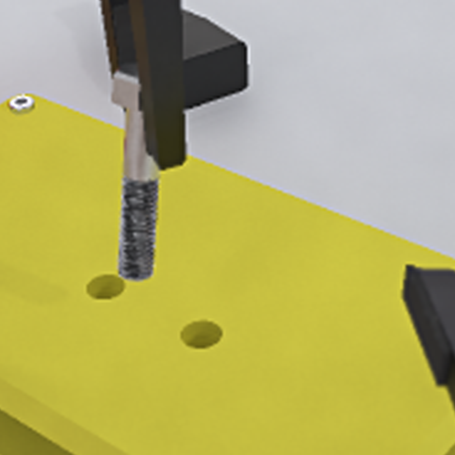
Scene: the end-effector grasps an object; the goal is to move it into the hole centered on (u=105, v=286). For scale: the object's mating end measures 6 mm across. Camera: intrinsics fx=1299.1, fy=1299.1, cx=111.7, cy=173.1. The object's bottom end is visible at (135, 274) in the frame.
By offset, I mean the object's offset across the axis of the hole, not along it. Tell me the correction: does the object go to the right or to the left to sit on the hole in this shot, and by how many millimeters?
To the left, 5 millimeters
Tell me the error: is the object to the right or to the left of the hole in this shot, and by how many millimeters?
To the right, 5 millimeters
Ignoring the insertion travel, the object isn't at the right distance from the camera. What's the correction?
Move it farther from the camera.
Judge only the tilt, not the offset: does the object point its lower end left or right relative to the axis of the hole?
left
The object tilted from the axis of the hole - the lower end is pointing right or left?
left
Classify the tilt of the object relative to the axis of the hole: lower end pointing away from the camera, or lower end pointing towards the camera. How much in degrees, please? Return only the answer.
towards, 11°
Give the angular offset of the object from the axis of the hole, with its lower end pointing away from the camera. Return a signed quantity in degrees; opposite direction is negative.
-11
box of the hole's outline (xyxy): [86, 274, 125, 299]
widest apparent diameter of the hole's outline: 40 px
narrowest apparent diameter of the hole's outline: 25 px
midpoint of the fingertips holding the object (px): (149, 132)
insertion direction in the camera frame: [0.11, 0.83, 0.55]
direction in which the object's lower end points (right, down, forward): [-0.05, 0.92, 0.38]
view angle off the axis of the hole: 52°
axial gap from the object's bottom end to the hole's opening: 10 mm
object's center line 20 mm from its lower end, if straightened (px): (121, 171)
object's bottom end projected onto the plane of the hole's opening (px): (141, 323)
